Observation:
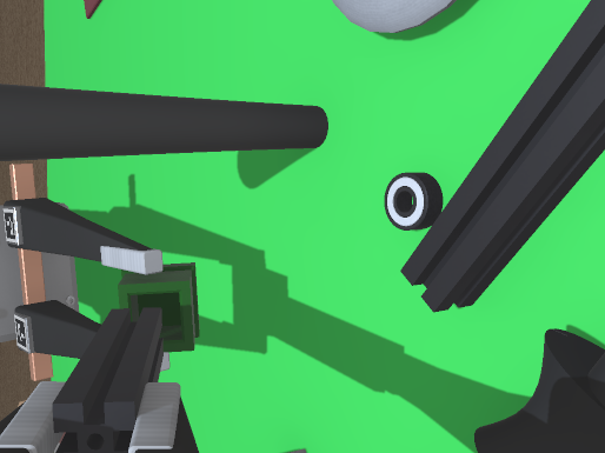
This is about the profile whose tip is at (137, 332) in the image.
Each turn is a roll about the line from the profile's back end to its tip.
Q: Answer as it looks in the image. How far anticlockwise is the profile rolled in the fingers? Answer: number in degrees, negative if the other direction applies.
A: 2
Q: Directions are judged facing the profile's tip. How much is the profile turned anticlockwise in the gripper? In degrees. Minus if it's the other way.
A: -2
